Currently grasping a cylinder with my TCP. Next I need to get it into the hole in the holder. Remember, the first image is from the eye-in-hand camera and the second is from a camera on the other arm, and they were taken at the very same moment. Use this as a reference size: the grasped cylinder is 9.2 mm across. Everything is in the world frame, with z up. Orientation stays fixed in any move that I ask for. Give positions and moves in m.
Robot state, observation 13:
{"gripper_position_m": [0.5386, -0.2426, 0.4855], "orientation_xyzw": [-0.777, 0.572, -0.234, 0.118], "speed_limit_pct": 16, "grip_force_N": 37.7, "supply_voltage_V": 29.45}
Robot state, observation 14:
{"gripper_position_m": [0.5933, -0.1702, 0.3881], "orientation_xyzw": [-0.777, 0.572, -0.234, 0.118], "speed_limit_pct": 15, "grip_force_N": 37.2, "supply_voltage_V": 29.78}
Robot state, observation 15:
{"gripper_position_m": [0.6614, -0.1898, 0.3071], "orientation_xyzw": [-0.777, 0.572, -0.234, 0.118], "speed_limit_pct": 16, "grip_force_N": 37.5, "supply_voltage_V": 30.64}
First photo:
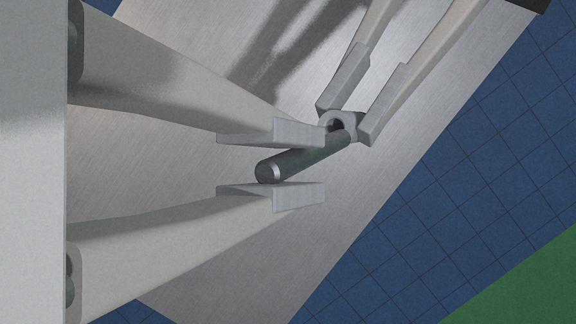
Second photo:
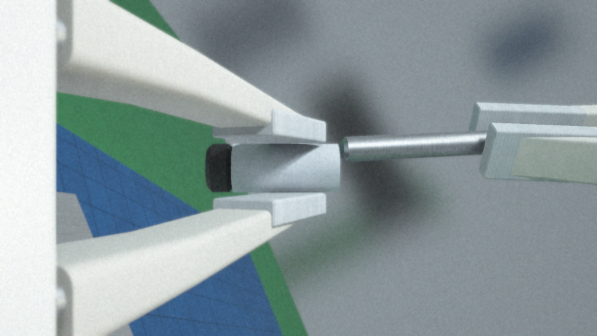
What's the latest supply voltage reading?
30.64 V
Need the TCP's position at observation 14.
[0.5933, -0.1702, 0.3881]
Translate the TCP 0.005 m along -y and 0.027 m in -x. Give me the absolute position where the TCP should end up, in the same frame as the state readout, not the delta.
[0.6344, -0.1948, 0.3071]
